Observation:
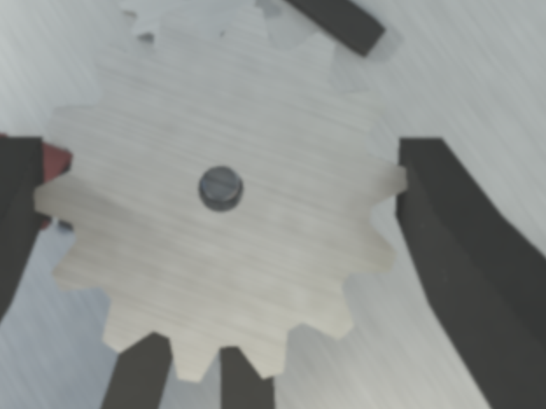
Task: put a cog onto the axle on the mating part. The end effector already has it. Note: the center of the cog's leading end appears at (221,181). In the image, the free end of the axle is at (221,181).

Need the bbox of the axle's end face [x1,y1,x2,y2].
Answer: [205, 165, 236, 198]

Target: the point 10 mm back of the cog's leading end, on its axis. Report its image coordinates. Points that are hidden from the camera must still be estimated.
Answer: (220,188)

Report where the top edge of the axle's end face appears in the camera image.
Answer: (221,165)

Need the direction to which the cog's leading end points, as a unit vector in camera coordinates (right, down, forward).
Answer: [-0.01, 0.12, 0.99]

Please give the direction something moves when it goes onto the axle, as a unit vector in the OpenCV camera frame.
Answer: [-0.01, 0.20, 0.98]

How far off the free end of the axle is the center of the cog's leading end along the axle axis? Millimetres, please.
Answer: Hard to tell when looking along the axis: about 0 to 14 mm. A side view would settle it.

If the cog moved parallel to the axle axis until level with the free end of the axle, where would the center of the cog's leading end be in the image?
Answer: (221,181)

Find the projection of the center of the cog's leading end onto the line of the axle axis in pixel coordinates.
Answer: (221,182)
